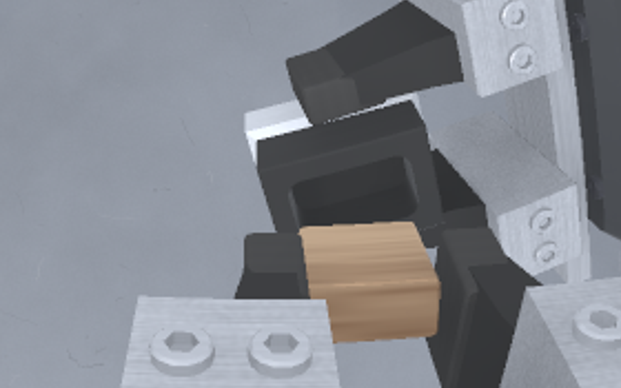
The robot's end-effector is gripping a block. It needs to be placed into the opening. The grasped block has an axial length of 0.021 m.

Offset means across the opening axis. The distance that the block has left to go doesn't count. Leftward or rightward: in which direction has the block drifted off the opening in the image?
Leftward
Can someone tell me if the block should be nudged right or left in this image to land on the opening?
It should be nudged right.
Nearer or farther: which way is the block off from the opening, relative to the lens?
Farther
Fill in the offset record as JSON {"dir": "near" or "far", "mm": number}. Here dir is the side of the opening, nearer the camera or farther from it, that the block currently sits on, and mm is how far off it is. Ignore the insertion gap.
{"dir": "far", "mm": 1}
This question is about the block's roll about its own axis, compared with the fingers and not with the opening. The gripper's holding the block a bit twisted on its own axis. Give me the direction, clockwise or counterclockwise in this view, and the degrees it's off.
Counterclockwise, 4°
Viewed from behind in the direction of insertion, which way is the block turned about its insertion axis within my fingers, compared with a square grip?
Anticlockwise
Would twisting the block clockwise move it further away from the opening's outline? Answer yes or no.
Yes
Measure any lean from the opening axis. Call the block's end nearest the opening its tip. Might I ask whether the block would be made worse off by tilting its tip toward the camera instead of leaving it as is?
No
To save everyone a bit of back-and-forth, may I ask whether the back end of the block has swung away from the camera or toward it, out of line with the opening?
Toward
